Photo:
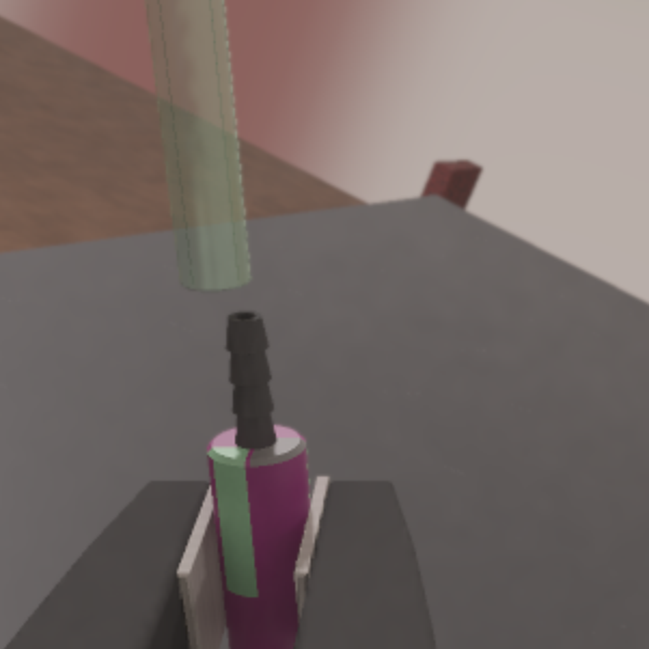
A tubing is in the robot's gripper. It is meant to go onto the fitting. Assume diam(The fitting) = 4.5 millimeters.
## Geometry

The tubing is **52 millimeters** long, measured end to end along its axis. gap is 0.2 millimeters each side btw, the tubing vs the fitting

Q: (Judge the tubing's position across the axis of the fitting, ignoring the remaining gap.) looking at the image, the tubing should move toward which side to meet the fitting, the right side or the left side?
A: the right side

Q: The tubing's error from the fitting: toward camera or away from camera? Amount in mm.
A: Away from camera, 5.0 mm.

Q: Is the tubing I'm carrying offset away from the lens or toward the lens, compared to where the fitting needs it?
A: It's offset away from the lens.
